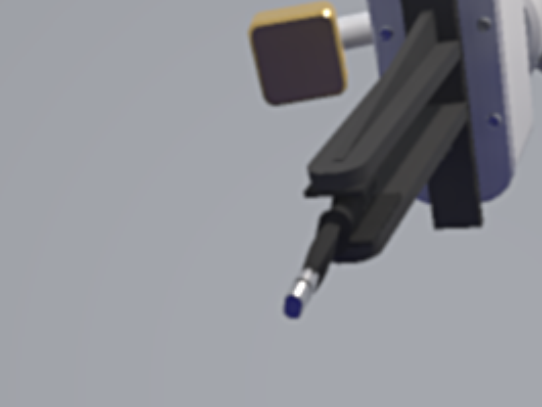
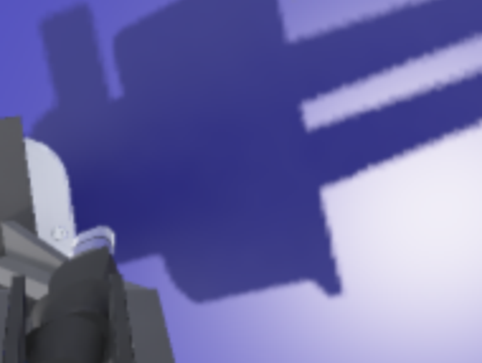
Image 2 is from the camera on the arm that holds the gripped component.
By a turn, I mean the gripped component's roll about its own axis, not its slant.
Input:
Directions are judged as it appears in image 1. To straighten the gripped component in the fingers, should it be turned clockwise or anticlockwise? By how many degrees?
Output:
anticlockwise, 23 degrees

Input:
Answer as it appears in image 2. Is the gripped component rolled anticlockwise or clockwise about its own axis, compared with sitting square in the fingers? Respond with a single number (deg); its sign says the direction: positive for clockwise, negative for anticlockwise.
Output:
-23
